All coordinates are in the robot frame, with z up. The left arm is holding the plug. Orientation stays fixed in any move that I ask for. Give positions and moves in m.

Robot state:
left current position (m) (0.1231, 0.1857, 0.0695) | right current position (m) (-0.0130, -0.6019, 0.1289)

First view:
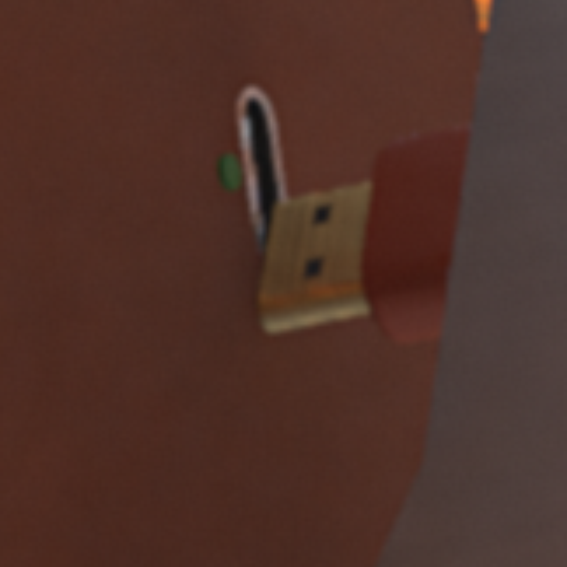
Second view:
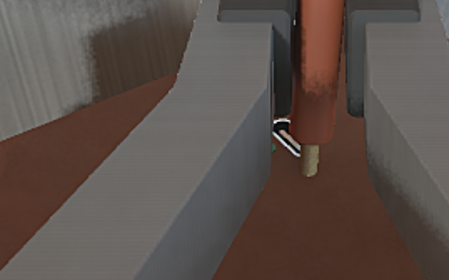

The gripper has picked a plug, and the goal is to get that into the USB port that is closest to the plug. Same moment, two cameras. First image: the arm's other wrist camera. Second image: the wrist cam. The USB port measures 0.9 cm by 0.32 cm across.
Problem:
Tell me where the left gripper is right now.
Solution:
(0.1231, 0.1857, 0.0695)
